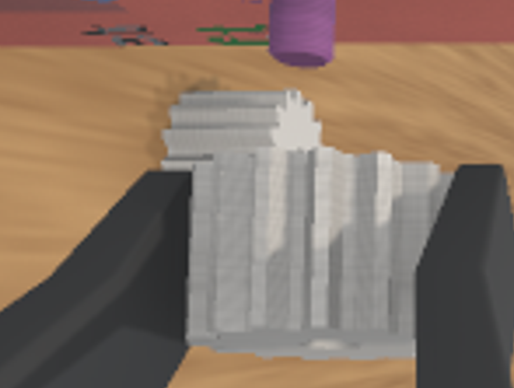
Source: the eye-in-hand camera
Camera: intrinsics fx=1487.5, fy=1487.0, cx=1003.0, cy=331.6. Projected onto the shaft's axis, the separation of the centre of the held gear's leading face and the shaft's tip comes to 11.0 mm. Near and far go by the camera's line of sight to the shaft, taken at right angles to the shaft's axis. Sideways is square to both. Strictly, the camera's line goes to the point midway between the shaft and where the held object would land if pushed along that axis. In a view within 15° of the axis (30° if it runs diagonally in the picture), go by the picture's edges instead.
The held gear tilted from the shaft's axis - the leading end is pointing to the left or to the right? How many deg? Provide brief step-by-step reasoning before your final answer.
Leading end at (335, 179)
20 mm back along its center line: (330, 344)
If it were straight, that would be at (330, 343)
The difference has a component of 0.4 px to the right
At about 9.3 px/mm, that's 0.4 / 9.3 = 0.0 mm
Its rear end leans asin(0.0 / 20) = 0° that way
So: 0°

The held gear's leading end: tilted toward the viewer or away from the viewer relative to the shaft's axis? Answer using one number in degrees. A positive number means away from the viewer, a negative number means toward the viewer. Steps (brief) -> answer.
If it were straight, the held gear would be seen about 76° from end-on
It's seen about 77° from end-on
Its rear end leans 77 - 76 = 1° away from the viewer, so its leading end points toward the viewer
So: -1

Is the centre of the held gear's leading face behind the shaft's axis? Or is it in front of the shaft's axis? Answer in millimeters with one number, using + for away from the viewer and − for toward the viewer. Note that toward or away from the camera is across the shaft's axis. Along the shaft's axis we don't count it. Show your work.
Leading end at (335, 179), shaft at (301, 59)
Gap along the axis ≈ 11.0 mm
Pushed straight on, it lands at (338, 90)
Its miss has a component of 27.4 px away from the viewer
Scale that way ≈ 2.63 px/mm
Offset = 27.4 / 2.63 = 10.4 mm
So: 10.4

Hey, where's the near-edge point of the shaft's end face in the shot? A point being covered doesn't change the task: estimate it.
(301, 52)

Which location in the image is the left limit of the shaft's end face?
(274, 57)

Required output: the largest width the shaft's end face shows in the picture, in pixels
54

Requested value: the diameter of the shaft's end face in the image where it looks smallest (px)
15

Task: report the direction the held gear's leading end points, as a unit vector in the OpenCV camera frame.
[-0.03, -0.99, 0.14]

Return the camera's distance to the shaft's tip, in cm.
19.0 cm

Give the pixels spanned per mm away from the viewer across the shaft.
2.8
